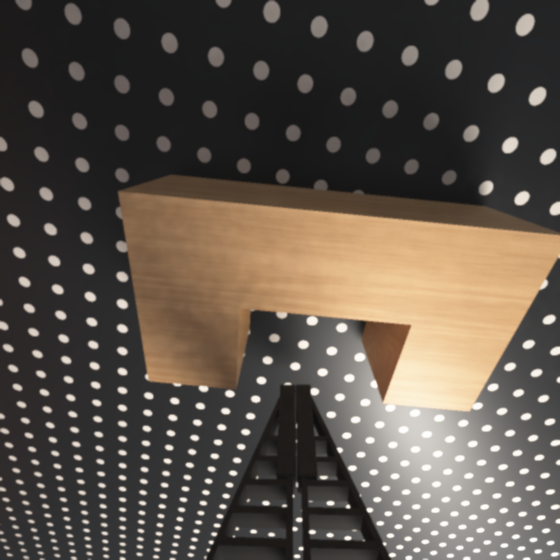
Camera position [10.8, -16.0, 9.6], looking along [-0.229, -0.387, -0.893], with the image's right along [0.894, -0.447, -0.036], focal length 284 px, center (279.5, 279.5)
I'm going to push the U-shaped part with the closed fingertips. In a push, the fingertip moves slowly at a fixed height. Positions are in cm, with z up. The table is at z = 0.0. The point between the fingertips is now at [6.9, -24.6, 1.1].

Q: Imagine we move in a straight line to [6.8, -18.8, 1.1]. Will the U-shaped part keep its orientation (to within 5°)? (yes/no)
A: no
